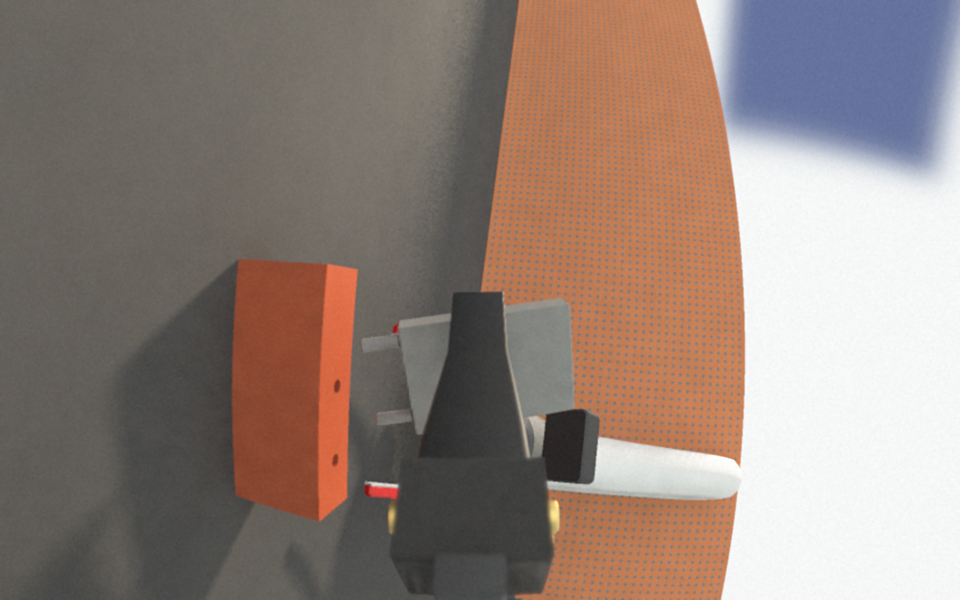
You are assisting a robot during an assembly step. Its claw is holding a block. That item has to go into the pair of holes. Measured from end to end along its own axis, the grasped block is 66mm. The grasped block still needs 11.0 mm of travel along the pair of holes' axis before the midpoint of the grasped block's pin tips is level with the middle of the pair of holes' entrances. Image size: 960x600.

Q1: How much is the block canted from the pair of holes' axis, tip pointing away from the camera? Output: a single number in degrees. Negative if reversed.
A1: -12
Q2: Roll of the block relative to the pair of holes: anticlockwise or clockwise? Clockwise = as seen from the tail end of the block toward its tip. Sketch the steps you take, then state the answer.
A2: Across its tip, its midline runs from [359, 339] to [377, 424]
Matched to the pair of holes, that would run from [361, 337] to [376, 429]
So it's rolled about 14° anticlockwise
Answer: Anticlockwise
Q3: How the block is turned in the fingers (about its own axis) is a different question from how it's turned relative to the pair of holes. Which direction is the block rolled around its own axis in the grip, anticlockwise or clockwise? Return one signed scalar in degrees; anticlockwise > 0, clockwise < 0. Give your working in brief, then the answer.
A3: Across its tip, its midline runs from [359, 339] to [377, 424]
Square in the fingers, that would run from [358, 349] to [377, 413]
So it's rolled about 23° clockwise
Answer: -23
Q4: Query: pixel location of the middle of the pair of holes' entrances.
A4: [335, 424]
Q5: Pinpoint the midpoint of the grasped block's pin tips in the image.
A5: [368, 383]
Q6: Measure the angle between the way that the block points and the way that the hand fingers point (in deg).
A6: 100
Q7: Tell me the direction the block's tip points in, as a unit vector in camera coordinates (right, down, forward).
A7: [-0.99, 0.14, -0.10]
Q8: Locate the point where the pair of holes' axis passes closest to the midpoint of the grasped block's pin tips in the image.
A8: [365, 430]
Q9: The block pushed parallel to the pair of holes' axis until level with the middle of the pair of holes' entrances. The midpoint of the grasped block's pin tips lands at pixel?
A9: [338, 379]
